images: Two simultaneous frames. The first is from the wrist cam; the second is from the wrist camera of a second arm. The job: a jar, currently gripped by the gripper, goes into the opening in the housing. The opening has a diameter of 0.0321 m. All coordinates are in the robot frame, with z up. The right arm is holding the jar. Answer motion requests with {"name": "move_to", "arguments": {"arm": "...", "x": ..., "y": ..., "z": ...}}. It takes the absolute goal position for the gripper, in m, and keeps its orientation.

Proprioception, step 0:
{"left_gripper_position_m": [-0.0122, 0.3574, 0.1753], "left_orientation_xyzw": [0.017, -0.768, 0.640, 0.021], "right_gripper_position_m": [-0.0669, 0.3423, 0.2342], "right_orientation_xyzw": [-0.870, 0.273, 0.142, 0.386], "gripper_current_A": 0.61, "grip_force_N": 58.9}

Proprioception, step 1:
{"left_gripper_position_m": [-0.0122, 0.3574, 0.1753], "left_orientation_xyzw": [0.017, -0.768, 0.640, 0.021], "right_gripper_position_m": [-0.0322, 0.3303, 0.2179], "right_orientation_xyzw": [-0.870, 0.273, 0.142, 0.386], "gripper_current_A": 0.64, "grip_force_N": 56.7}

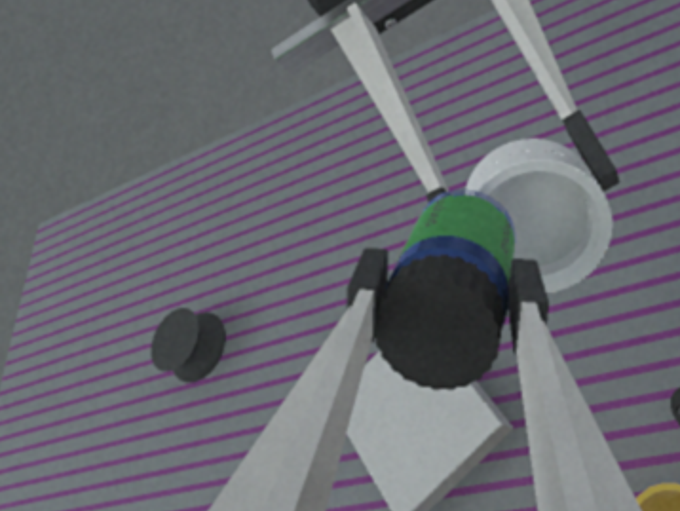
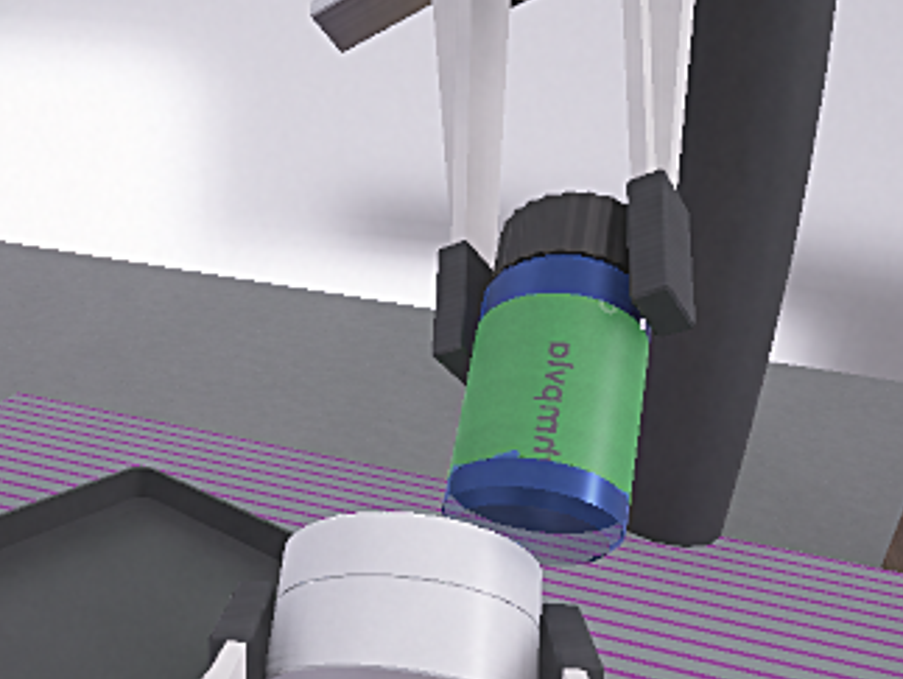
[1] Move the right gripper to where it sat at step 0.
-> {"name": "move_to", "arguments": {"arm": "right", "x": -0.0669, "y": 0.3423, "z": 0.2342}}
